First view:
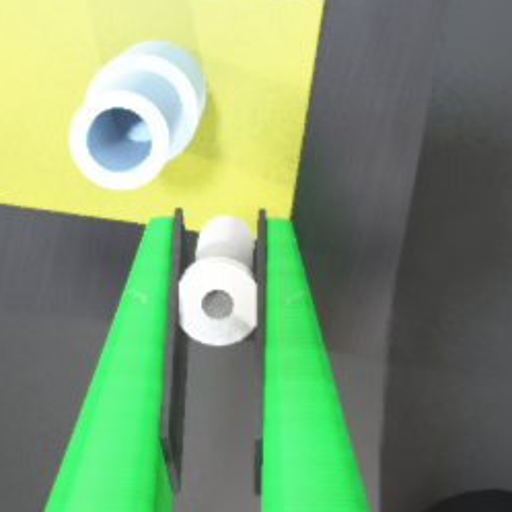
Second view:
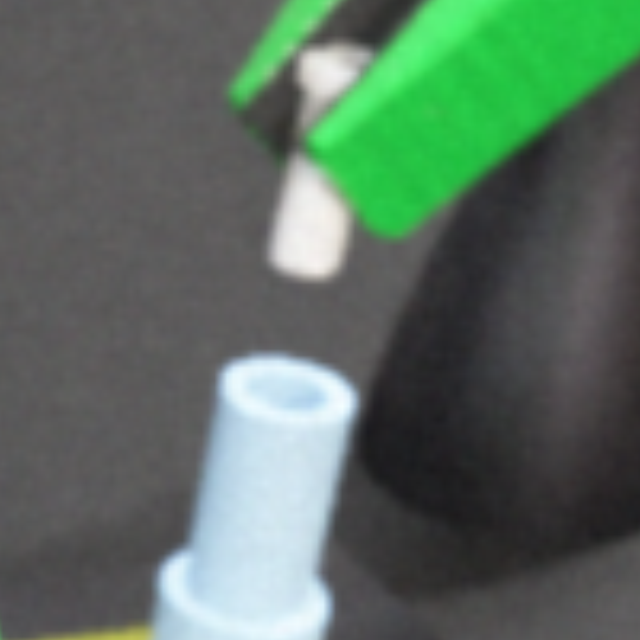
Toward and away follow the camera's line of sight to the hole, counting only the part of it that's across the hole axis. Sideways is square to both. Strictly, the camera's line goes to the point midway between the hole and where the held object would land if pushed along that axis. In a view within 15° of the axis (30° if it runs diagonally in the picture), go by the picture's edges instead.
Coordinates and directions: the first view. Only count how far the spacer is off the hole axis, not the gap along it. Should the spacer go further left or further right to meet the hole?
left

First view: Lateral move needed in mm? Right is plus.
-13.3 mm

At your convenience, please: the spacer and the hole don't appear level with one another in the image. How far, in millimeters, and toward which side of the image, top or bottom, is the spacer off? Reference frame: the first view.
Toward the bottom, 11.2 mm

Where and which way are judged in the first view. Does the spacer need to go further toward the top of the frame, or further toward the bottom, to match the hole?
Further toward the top

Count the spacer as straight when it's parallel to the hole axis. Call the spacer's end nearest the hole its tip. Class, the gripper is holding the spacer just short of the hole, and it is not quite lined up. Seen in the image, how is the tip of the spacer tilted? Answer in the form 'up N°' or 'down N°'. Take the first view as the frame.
up 2°

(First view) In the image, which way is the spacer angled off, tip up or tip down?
Tip up

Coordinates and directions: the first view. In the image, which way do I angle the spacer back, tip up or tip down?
Tip down
